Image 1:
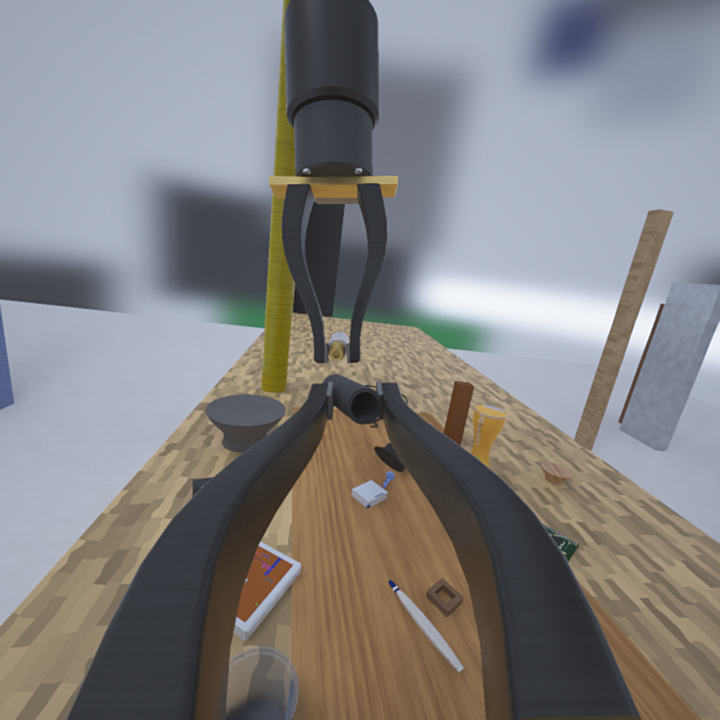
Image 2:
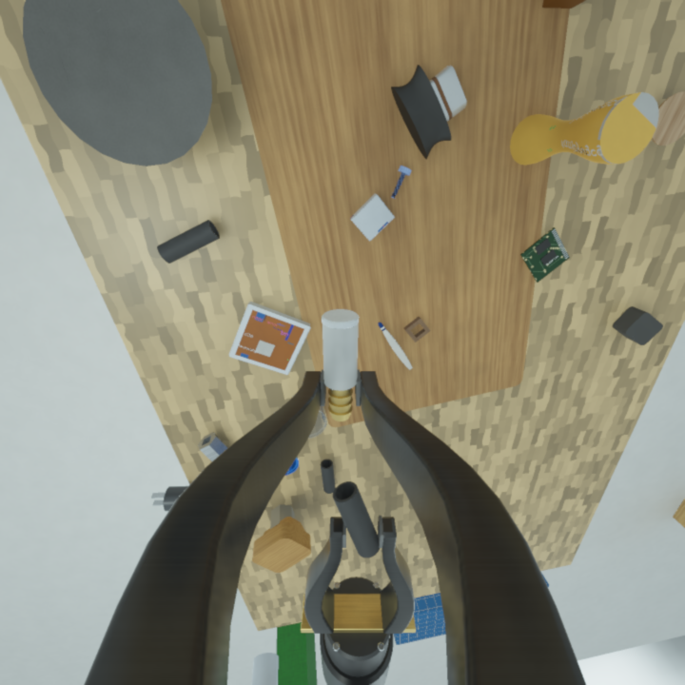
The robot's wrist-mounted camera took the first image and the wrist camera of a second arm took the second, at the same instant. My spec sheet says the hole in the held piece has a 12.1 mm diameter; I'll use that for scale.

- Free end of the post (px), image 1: [336, 354]
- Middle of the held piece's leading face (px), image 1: [334, 388]
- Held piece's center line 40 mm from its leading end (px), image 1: [360, 403]
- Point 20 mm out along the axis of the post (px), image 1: [334, 360]
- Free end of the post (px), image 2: [340, 415]
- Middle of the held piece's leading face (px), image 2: [344, 491]
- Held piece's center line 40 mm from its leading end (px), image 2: [366, 540]
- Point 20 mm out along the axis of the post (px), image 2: [340, 446]
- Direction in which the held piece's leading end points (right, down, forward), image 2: [-0.33, -0.89, -0.30]
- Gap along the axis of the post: 60.3 mm
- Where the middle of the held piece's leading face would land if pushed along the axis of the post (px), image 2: [345, 408]
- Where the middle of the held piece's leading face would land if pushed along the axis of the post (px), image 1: [339, 361]

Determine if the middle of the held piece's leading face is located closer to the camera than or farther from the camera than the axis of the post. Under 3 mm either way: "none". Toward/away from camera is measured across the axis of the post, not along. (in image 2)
Farther

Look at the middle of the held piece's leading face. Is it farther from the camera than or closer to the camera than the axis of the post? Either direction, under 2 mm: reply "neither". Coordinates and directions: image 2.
Farther

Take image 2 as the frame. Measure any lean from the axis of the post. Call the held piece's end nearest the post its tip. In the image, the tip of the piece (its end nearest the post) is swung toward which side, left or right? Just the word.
left

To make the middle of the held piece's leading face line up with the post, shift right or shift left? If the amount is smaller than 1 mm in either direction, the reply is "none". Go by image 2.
Left

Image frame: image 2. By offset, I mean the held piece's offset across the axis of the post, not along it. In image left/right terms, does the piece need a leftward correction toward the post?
Yes

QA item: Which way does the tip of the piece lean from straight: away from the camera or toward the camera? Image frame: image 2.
The tip leans 8° away from the camera.

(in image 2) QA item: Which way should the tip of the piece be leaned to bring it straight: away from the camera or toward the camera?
The tip should be leaned 8° toward the camera.

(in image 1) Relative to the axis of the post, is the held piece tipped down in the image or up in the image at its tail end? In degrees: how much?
Up, 8°
